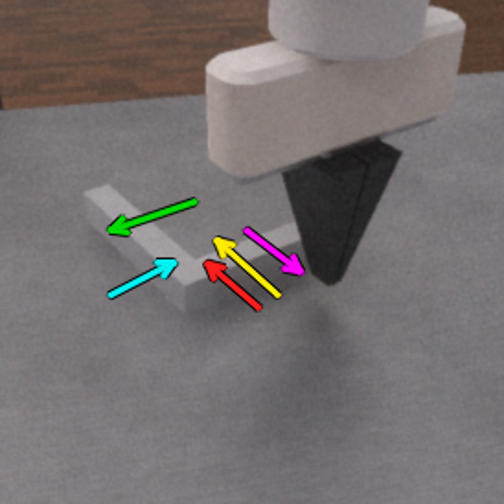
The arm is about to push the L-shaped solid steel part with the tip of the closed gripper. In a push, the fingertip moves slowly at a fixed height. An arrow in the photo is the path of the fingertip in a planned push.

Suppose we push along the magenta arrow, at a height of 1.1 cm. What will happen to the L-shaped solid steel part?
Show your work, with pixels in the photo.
The push goes from (246, 230) to (300, 271).
In the photo, it goes mostly right.
The center of mass is at (185, 250).
The push's line passes above the center of mass.
Pushing right, above the center of mass, turns it clockwise.
Answer: It slides, and turns clockwise by about 25° (seen from above).
